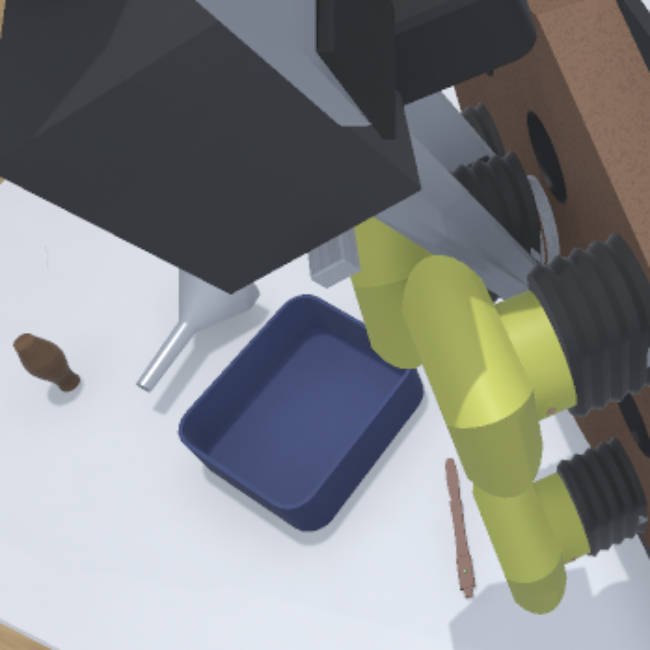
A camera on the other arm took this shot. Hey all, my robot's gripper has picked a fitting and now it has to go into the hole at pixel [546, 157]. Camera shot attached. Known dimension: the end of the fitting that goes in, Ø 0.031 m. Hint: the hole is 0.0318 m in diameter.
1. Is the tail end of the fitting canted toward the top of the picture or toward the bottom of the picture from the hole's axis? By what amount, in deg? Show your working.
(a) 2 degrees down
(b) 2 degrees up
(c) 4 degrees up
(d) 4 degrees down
Tip at (543, 217)
50 mm back along its center line: (398, 260)
If it were straight, that would be at (402, 271)
The difference has a component of 12.0 px toward the top of the picture
At about 3.08 px/mm, that's 12.0 / 3.08 = 3.9 mm
Its tail end leans asin(3.9 / 50) = 4° that way, so its tip points toward the bottom of the picture
=> c
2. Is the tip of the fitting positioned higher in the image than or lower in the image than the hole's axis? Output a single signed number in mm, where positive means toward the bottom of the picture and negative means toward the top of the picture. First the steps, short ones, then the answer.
Tip at (543, 217), hole at (546, 157)
Gap along the axis ≈ 4.2 mm
Pushed straight in, it lands at (555, 213)
Its miss has a component of 54.9 px toward the bottom of the picture
Scale that way ≈ 3.06 px/mm
Offset = 54.9 / 3.06 = 17.9 mm
=> 17.9
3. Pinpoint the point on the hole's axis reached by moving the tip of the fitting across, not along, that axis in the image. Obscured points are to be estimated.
(534, 162)
